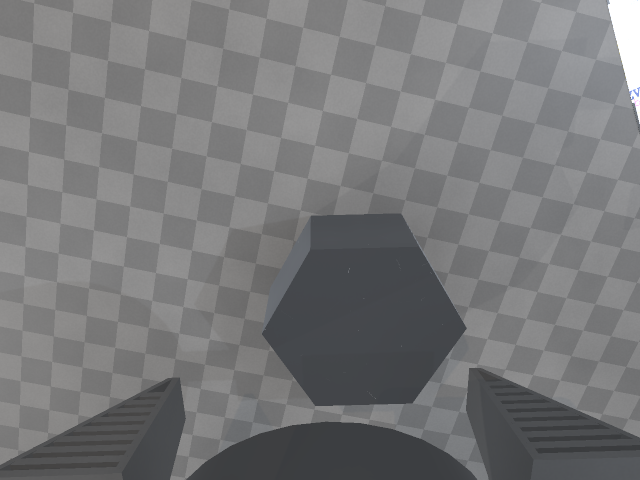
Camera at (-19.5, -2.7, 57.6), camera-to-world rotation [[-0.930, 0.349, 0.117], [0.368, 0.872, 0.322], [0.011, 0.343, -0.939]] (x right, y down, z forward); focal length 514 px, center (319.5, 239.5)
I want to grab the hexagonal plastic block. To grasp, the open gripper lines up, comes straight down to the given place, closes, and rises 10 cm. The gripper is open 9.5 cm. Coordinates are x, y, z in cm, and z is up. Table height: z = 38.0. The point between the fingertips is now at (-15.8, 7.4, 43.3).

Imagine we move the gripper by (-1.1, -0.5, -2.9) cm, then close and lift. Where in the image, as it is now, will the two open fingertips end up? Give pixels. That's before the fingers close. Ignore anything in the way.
(219, 330) and (469, 322)

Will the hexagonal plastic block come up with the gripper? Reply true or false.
true

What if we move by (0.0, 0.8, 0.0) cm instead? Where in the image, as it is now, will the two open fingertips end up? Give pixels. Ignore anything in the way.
(193, 416) and (473, 407)

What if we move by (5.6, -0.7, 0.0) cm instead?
(27, 434) and (305, 425)

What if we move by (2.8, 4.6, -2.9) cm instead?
(188, 459) and (413, 452)
